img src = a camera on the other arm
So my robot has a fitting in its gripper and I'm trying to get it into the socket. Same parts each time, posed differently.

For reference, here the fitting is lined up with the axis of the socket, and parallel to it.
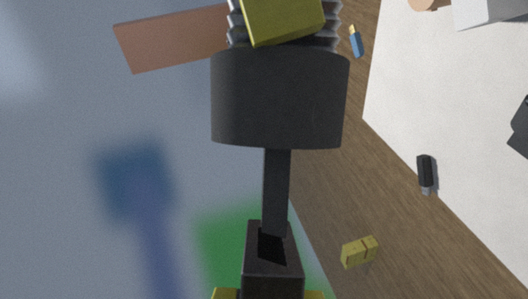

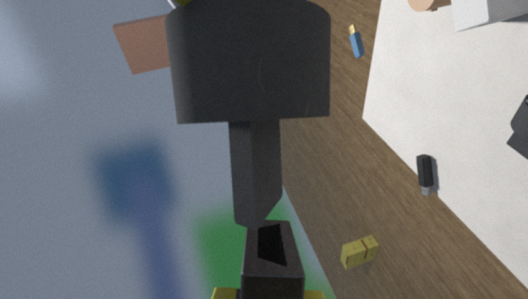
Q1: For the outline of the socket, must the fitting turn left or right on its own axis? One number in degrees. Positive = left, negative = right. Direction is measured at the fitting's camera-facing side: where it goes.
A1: -16
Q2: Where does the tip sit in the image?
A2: [260, 210]
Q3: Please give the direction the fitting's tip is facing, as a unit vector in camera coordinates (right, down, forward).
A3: [0.05, 0.99, 0.10]
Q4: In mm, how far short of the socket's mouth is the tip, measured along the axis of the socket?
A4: 12.0 mm

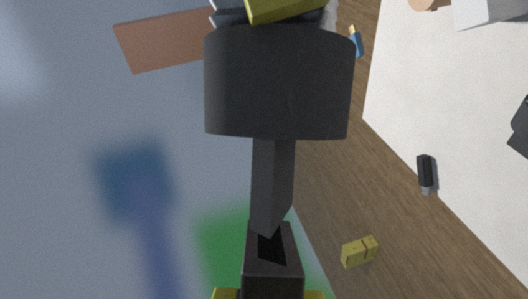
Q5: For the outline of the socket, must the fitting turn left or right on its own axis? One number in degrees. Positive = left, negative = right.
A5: -17
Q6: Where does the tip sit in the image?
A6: [271, 218]
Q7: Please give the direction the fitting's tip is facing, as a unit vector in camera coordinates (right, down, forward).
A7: [-0.04, 0.99, 0.10]
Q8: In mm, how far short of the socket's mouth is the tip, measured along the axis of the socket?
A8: 8.6 mm
